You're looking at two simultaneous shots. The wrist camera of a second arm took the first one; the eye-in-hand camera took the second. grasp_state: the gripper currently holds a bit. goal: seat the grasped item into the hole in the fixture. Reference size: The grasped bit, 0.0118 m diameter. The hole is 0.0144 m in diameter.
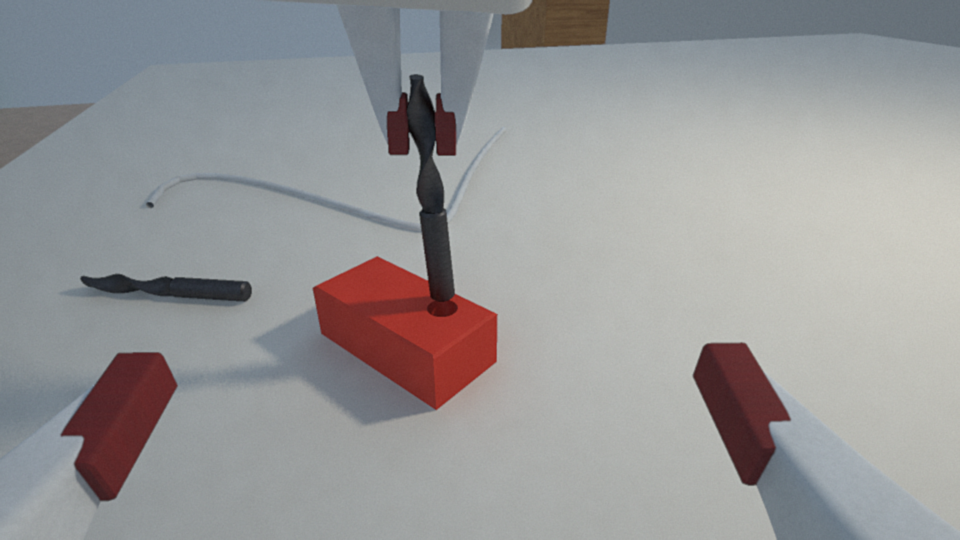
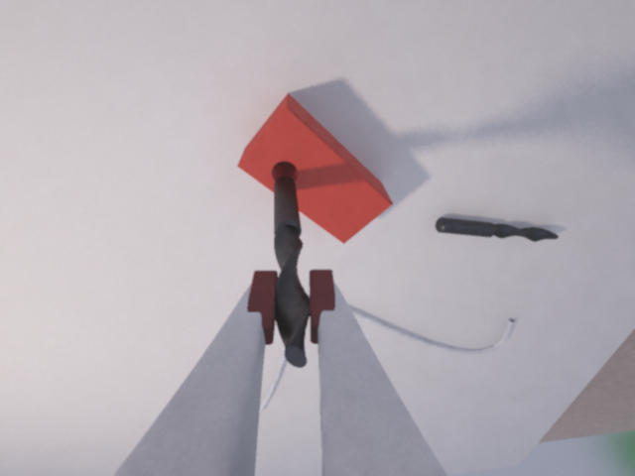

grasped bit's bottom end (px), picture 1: (442, 296)
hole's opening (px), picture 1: (442, 308)
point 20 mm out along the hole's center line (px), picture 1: (440, 270)
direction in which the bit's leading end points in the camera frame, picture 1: [0.06, 0.86, 0.51]
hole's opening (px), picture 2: (284, 173)
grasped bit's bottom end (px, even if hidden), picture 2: (284, 184)
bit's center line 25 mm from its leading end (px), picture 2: (286, 209)
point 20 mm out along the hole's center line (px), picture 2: (283, 191)
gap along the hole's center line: 3.0 mm
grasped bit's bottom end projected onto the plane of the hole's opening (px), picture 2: (284, 182)
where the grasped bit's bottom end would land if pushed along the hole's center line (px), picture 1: (443, 301)
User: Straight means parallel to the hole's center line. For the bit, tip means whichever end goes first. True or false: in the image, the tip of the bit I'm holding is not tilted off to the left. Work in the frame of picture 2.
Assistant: False
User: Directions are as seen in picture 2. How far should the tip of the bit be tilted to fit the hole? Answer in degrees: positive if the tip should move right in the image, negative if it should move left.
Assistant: +4°
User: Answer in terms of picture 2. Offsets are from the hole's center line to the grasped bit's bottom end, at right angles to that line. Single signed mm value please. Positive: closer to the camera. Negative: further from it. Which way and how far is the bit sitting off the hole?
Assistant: -5.3
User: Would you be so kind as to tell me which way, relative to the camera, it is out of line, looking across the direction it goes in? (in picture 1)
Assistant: Away from the camera
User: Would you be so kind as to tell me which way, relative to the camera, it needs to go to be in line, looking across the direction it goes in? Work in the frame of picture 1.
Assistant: Toward the camera
